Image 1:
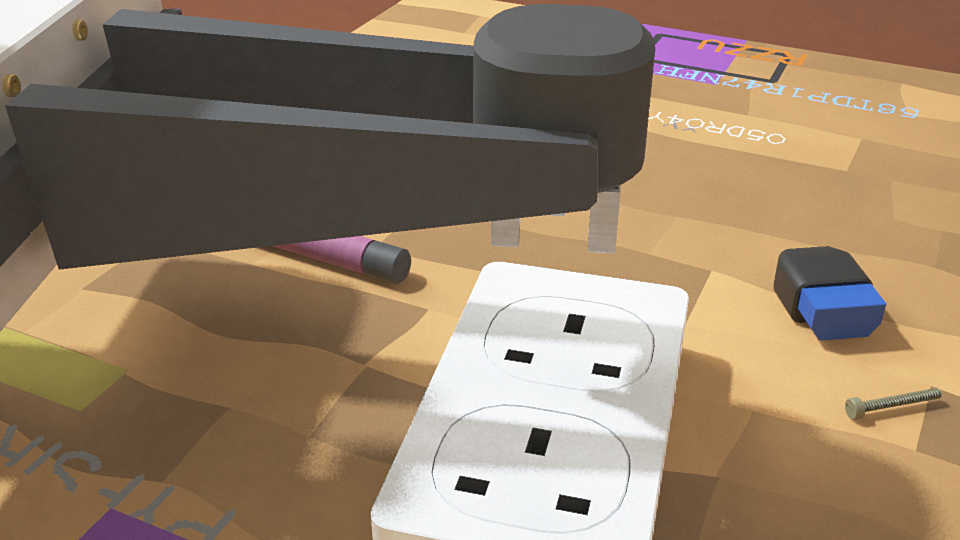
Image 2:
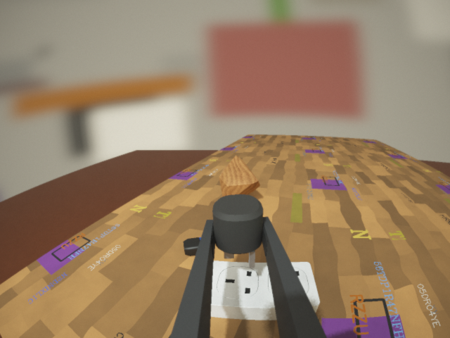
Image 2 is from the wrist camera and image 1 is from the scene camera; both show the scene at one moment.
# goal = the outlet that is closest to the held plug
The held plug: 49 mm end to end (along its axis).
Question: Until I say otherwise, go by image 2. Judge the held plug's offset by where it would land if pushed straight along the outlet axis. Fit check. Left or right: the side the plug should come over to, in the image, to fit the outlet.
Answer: Left
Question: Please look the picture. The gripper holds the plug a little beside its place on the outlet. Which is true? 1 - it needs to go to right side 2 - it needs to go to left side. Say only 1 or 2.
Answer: 2
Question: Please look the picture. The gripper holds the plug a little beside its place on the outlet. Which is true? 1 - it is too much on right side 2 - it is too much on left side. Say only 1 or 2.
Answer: 1
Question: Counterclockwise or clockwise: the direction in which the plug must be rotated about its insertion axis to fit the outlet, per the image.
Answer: clockwise
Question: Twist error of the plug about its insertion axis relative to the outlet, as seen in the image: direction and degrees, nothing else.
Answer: counterclockwise 8°
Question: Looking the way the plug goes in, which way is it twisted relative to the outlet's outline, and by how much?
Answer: Counterclockwise, 8°
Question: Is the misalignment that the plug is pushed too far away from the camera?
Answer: No
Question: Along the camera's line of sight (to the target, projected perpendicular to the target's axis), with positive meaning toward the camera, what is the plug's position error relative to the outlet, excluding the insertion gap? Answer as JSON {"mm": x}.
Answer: {"mm": 4.9}
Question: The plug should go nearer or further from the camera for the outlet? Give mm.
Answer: Further, 4.9 mm.
